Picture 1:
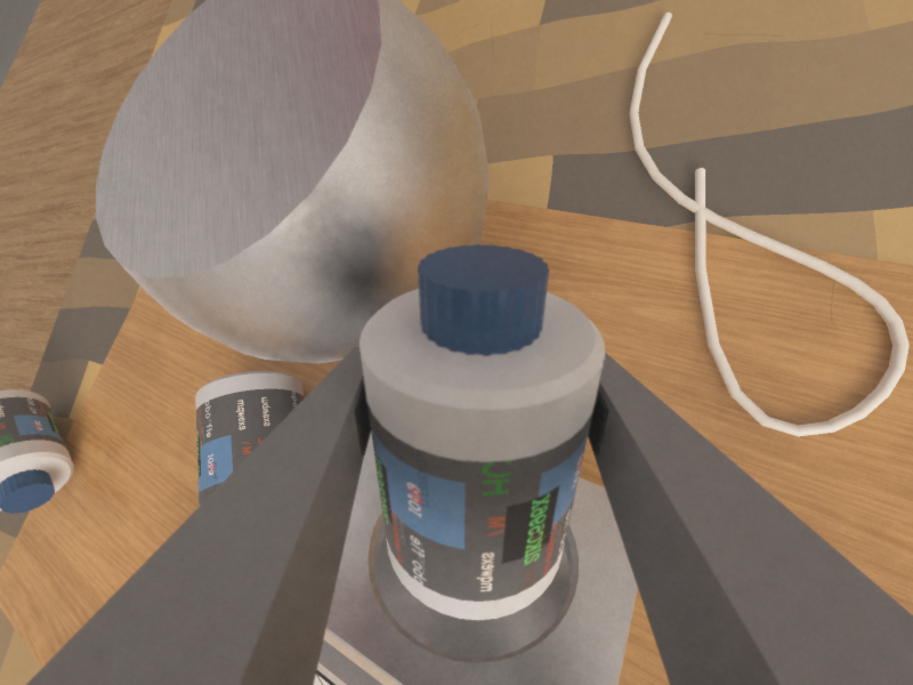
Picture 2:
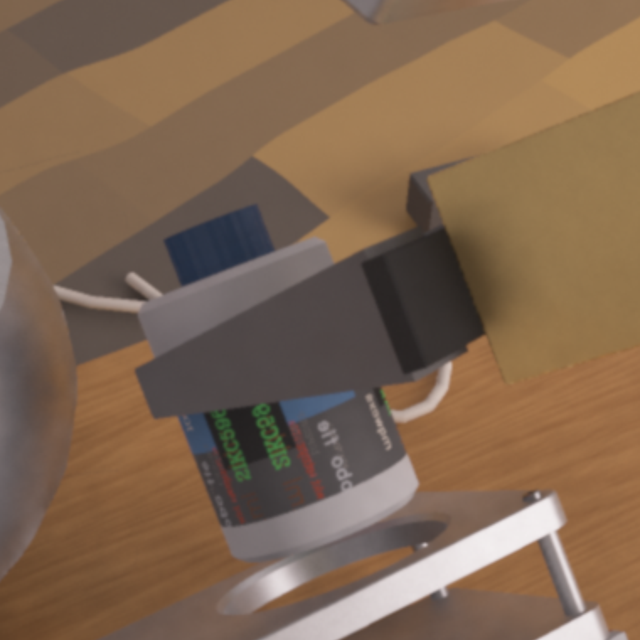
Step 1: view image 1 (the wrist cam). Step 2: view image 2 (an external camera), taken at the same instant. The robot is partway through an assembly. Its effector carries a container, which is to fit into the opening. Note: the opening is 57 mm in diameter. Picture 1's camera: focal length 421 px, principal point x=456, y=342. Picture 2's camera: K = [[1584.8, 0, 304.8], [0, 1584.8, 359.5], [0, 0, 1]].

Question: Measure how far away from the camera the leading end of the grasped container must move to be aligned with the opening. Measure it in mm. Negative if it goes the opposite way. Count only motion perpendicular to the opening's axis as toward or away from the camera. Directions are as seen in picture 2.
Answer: 1

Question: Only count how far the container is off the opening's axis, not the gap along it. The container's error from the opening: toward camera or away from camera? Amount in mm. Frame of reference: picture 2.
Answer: Toward camera, 1 mm.
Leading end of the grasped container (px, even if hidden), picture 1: x=473, y=531
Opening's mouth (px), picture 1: x=472, y=542
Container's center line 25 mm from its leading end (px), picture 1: x=476, y=466
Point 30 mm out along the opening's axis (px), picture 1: x=475, y=470
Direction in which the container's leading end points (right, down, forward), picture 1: [0.00, 0.86, 0.51]
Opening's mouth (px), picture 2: x=333, y=561
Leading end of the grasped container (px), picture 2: x=328, y=525
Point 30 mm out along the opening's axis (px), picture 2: x=287, y=445
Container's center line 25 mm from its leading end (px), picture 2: x=290, y=427
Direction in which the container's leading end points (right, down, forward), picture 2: [0.36, 0.93, 0.07]
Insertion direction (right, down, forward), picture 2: [0.36, 0.93, 0.07]
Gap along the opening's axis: 9 mm
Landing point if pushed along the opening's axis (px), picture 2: x=341, y=559
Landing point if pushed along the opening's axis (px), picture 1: x=473, y=550
